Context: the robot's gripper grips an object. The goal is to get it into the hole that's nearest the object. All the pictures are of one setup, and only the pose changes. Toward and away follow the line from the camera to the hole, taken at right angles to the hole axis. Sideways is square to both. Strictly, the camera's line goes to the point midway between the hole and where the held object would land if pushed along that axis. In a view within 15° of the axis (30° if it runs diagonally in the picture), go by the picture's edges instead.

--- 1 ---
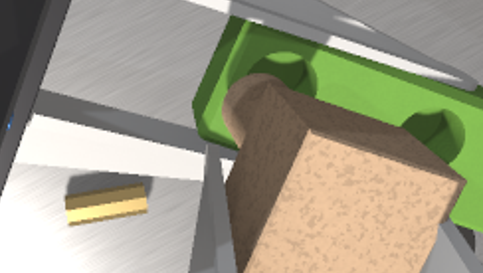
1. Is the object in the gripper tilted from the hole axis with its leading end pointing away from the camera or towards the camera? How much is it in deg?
Away, 2°
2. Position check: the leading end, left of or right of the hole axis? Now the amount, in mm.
Left, 6.5 mm
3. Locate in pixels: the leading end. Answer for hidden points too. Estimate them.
x=257, y=107
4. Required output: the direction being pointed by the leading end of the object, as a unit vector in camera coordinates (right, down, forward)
[-0.14, -0.30, 0.94]
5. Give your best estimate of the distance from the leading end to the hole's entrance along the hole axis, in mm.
5.0 mm

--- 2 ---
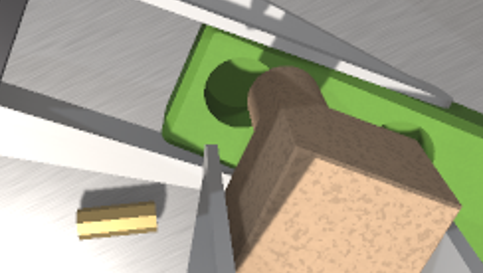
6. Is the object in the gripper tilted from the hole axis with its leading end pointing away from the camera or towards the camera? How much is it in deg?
Towards, 4°
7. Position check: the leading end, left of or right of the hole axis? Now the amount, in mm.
Right, 8.9 mm
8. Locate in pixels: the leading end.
x=283, y=99
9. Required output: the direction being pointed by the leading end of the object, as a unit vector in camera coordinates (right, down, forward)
[0.00, -0.37, 0.93]
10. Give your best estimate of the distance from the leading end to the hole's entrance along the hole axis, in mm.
6.0 mm

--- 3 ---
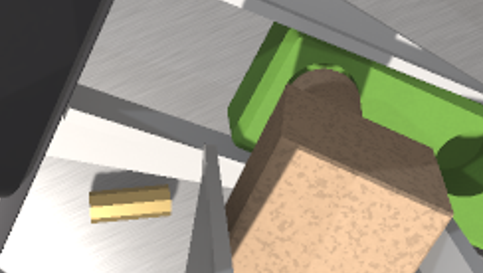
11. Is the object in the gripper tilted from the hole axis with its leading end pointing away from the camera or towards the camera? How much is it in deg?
Away, 6°
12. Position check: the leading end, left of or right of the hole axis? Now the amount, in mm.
Right, 0.3 mm
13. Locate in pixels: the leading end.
x=322, y=102
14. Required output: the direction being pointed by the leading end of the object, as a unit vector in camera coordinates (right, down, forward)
[0.18, -0.35, 0.92]
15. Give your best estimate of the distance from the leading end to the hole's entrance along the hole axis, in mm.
1.6 mm

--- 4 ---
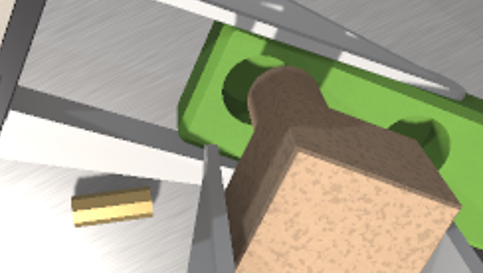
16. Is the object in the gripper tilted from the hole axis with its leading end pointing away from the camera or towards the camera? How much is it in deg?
Towards, 1°
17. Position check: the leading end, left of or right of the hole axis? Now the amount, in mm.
Right, 4.4 mm
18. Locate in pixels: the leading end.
x=283, y=99
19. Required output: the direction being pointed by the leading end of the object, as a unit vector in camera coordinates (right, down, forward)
[0.00, -0.37, 0.93]
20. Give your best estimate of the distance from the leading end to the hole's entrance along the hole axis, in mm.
5.0 mm

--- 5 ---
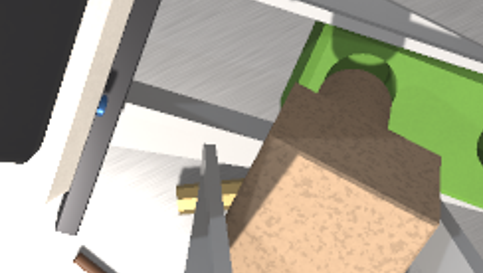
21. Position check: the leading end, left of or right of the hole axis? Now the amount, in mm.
Left, 2.2 mm
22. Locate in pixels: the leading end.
x=353, y=103
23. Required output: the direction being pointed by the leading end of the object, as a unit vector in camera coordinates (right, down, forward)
[0.33, -0.35, 0.87]
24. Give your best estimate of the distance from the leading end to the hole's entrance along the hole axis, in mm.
14.2 mm

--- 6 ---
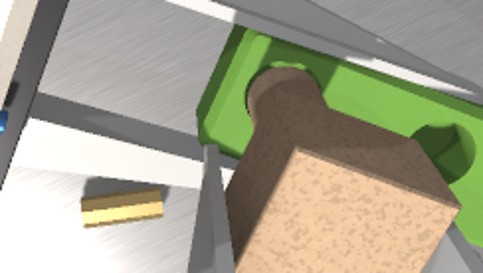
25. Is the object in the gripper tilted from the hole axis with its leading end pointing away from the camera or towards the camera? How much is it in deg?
0°
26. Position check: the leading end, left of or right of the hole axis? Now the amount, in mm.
0.0 mm
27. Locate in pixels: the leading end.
x=283, y=99
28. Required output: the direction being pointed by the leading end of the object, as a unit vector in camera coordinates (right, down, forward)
[0.00, -0.37, 0.93]
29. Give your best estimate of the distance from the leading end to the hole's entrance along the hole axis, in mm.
1.6 mm

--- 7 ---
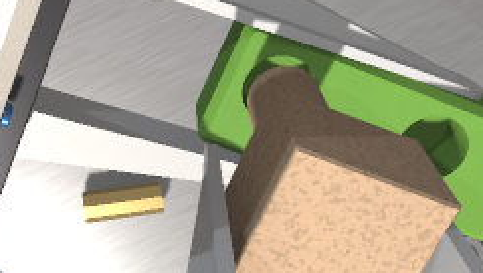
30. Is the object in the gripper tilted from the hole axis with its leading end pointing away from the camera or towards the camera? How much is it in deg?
0°
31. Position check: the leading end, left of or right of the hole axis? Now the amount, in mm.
Right, 0.1 mm
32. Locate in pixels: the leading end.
x=283, y=99
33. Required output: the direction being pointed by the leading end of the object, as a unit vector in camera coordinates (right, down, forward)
[0.00, -0.37, 0.93]
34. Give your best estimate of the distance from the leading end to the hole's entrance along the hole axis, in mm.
5.7 mm

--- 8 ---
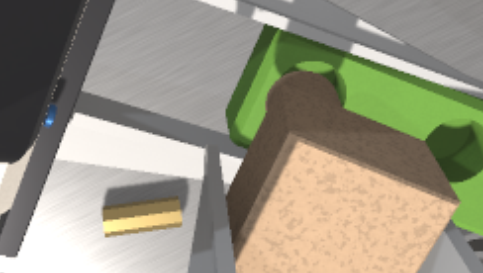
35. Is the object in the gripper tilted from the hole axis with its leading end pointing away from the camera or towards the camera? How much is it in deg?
Away, 2°
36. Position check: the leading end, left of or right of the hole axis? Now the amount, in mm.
Left, 2.6 mm
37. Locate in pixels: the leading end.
x=301, y=104
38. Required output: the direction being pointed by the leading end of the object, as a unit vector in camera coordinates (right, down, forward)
[0.08, -0.33, 0.94]
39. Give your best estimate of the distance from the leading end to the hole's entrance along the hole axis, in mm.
10.9 mm
